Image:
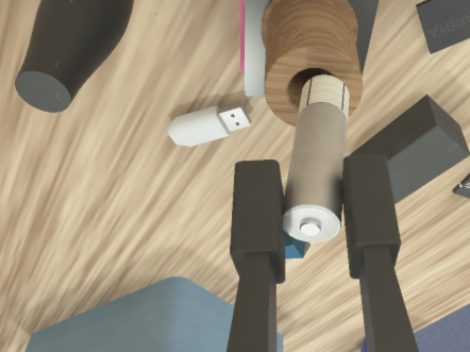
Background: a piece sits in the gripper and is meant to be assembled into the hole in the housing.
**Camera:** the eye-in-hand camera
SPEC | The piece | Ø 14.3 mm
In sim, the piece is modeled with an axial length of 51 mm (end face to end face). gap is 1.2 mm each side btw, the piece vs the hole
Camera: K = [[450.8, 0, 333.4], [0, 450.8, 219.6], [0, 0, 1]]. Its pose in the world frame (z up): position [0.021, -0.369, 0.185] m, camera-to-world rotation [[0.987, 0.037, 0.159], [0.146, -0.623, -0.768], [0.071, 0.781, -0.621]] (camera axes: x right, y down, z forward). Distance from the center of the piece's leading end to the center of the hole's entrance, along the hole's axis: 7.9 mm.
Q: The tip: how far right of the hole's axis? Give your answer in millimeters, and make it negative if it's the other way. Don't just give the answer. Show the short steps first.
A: Tip at [325, 94], hole at [314, 92]
Gap along the axis ≈ 7.9 mm
Pushed straight in, it lands at [324, 79]
Its miss has a component of 11.1 px right
Scale that way ≈ 3.16 px/mm
Offset = 11.1 / 3.16 = 3.5 mm
Answer: 3.5

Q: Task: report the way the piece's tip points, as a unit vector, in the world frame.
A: [0.13, 0.02, -0.99]

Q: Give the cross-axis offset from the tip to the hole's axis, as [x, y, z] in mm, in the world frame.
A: [-2.6, -4.9, 0.0]

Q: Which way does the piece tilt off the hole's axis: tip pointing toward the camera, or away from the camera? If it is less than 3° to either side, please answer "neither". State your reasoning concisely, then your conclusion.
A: If it were straight, the piece would be seen about 36° from end-on
It's seen about 36° from end-on
Its back end leans 36 - 36 = 0°
Answer: neither

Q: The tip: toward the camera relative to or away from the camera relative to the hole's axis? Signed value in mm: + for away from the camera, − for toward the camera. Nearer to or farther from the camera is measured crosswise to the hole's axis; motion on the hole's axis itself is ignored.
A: -4.3

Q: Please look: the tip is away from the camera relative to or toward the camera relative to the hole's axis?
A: toward

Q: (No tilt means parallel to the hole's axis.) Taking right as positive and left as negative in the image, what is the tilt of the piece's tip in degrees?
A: 7°

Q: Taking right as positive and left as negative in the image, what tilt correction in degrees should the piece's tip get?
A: -7°

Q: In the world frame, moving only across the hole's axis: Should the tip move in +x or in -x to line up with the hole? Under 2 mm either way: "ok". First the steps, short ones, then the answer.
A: Move right ≈ -3.5 mm, along [0.98, 0.19, 0.00]
Move away from the camera ≈ 4.3 mm, along [0.19, -0.98, 0.00]
x: -3.5 × 0.98 + 4.3 × 0.19 = -2.6 mm
Answer: -x

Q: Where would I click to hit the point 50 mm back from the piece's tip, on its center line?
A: [310, 225]

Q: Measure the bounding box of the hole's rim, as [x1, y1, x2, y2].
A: [287, 69, 340, 113]

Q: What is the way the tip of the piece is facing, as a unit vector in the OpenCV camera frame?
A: [0.06, -0.78, 0.62]

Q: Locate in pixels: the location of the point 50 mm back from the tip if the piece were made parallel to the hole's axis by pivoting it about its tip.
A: [338, 225]
